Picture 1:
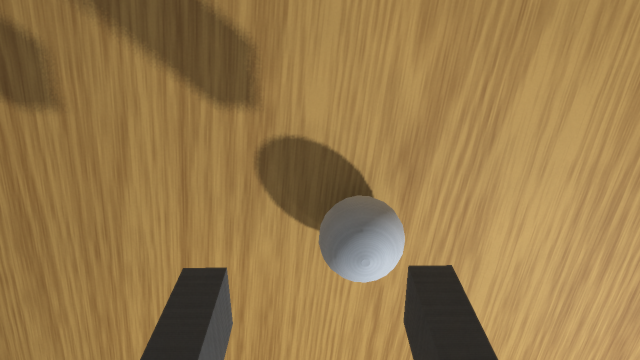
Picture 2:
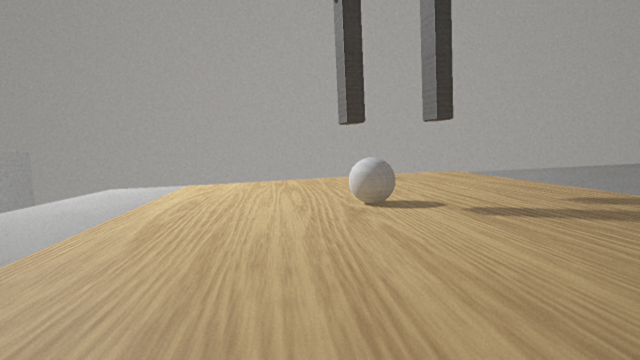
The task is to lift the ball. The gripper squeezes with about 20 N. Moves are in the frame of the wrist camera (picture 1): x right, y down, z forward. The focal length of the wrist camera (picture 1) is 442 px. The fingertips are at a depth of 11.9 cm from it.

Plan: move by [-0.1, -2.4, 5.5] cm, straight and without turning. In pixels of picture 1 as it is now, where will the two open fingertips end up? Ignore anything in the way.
[257, 197] and [376, 196]

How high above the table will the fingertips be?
-0.9 cm

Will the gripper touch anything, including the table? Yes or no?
Yes
